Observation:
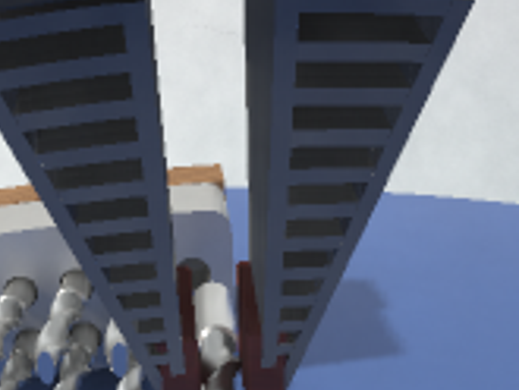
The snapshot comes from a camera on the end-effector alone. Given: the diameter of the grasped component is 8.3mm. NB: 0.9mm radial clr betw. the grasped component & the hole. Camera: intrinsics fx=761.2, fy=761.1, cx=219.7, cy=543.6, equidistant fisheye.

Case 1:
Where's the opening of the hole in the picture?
[192, 274]

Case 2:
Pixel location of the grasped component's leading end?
[211, 298]

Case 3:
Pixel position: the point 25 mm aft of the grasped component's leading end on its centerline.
[216, 334]

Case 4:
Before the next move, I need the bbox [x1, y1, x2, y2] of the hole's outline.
[174, 257, 210, 291]

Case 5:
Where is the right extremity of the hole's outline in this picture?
[210, 273]

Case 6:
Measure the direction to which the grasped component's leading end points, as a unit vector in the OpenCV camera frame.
[-0.05, -0.58, 0.81]

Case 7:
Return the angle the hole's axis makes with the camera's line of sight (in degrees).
18

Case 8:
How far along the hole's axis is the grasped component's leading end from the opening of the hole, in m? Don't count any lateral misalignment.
Unclear at this size: about 0.032 to 0.055 m. A closer look would settle it.

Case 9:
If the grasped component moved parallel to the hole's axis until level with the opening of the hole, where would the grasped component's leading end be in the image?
[207, 251]

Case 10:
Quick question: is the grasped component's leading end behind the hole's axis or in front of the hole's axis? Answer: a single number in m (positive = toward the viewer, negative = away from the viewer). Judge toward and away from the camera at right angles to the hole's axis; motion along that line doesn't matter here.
0.006

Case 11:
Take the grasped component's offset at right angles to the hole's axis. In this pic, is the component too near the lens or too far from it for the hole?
Too near

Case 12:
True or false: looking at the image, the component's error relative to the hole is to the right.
True

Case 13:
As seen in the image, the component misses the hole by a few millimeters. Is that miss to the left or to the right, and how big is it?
To the right, 4 mm

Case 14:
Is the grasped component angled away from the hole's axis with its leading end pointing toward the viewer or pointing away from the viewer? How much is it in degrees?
3 degrees away

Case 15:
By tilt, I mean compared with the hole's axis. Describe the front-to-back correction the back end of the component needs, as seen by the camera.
Leaning away from the camera
